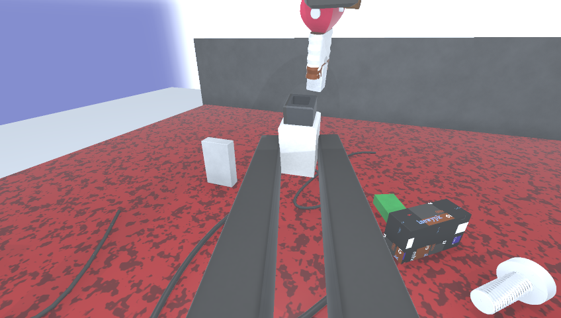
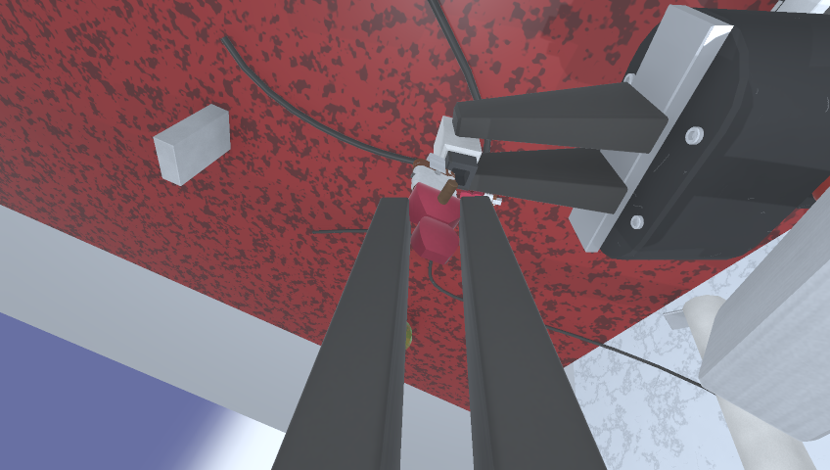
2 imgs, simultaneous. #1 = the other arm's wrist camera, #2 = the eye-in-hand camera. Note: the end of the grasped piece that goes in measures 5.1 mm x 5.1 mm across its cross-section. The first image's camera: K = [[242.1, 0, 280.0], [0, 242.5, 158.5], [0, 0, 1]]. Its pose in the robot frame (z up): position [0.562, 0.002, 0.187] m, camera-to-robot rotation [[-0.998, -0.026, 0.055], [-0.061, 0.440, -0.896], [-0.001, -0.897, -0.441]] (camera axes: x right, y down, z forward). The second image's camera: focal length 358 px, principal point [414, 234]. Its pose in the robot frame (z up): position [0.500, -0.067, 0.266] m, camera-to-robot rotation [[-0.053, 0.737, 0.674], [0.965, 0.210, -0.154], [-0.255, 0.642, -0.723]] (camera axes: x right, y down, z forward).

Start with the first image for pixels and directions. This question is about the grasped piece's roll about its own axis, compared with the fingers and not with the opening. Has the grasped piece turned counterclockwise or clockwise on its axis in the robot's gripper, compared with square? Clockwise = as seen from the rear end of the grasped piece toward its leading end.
Clockwise
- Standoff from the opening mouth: 0 mm

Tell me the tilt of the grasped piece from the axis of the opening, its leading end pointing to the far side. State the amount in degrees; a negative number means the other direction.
-1
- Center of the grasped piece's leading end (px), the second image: [434, 162]
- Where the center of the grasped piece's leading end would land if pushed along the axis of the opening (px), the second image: [433, 161]

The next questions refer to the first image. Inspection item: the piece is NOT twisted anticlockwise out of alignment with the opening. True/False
True

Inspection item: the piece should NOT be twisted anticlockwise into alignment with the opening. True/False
False
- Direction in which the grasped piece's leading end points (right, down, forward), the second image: [0.04, -0.65, 0.76]
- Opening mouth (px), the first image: [300, 100]
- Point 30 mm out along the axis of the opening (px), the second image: [466, 245]
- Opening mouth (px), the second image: [458, 177]

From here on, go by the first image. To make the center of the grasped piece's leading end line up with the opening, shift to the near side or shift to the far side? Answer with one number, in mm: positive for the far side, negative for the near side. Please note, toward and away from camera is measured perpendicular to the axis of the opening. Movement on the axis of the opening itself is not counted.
-8
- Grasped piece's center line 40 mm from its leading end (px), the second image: [434, 254]
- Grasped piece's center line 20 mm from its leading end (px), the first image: [322, 21]
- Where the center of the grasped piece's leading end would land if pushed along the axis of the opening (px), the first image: [315, 89]
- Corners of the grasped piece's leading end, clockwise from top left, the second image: [430, 151], [445, 158], [437, 171], [422, 165]
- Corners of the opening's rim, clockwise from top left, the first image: [293, 95], [311, 96], [308, 105], [289, 103]
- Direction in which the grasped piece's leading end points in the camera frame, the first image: [-0.01, 0.78, 0.63]

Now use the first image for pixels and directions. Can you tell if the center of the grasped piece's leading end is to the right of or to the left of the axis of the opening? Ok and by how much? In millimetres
Right, 5 mm

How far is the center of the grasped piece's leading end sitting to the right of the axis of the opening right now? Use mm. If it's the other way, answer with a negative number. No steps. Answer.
5
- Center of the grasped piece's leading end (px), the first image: [315, 88]

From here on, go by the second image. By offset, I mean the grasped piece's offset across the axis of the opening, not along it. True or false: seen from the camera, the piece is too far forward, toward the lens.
True

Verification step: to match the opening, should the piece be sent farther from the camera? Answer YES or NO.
YES
